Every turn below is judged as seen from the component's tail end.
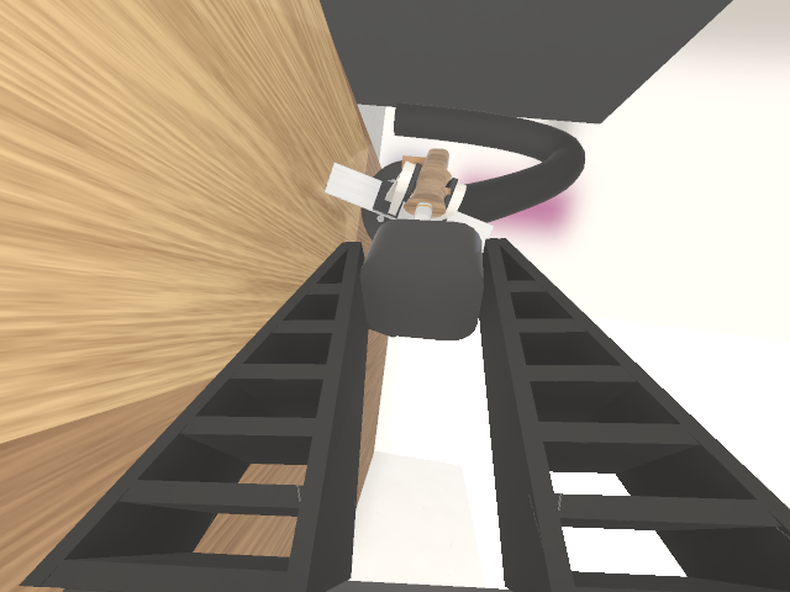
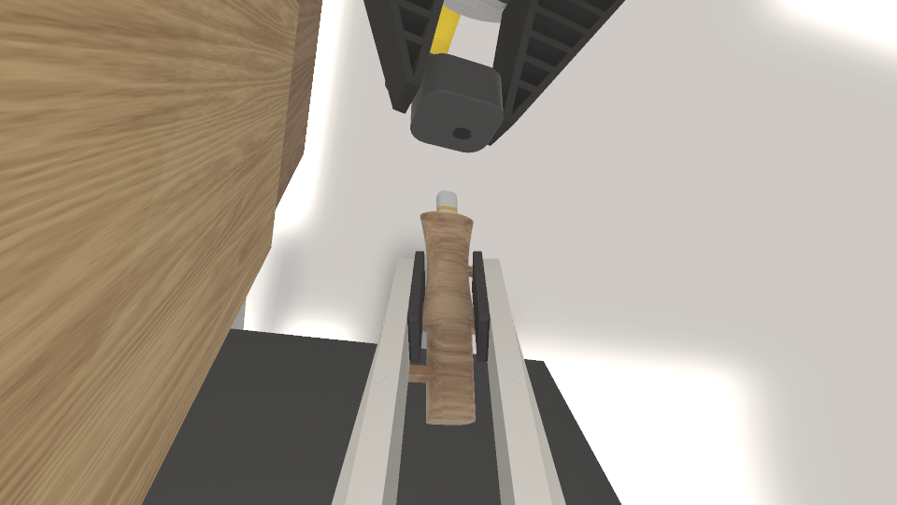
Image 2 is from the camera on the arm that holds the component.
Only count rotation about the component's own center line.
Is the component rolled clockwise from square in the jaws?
Yes

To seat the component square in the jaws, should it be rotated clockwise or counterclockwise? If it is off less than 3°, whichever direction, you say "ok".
Counterclockwise
